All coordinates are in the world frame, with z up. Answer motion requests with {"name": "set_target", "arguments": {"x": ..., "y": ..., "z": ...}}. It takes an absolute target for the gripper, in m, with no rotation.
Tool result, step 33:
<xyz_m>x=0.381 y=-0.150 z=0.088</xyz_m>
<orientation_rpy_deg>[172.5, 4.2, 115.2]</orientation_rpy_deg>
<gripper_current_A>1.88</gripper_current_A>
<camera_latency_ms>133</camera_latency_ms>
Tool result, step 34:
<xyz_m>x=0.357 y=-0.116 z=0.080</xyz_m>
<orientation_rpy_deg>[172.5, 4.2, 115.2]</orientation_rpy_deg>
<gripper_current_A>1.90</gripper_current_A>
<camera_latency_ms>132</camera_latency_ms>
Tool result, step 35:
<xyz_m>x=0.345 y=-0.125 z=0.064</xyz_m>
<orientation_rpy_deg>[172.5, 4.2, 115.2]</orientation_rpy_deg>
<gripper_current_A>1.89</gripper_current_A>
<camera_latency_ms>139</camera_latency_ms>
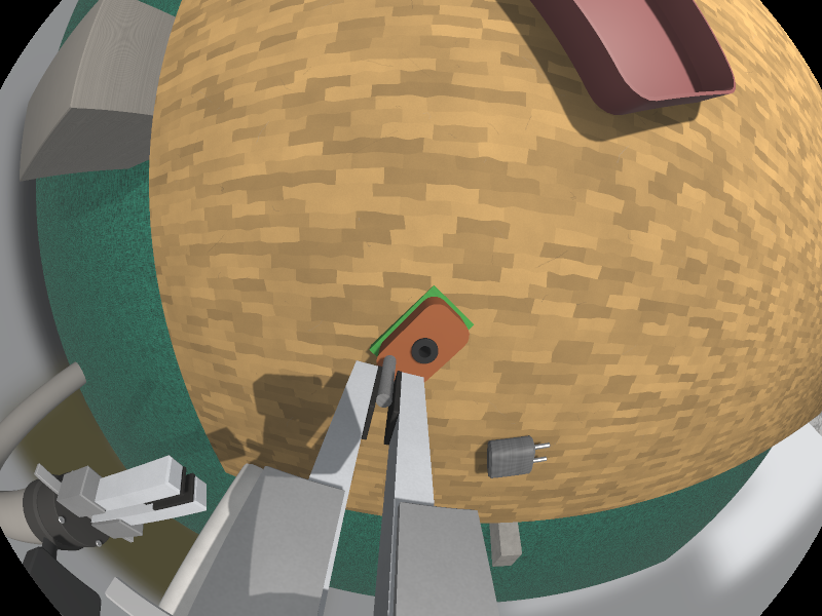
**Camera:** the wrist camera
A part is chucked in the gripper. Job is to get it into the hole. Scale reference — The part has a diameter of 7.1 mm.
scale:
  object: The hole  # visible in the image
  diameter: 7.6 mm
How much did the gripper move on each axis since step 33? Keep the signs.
x=-0.036 y=0.025 z=-0.024
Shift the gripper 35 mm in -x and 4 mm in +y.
{"name": "set_target", "arguments": {"x": 0.310, "y": -0.121, "z": 0.064}}
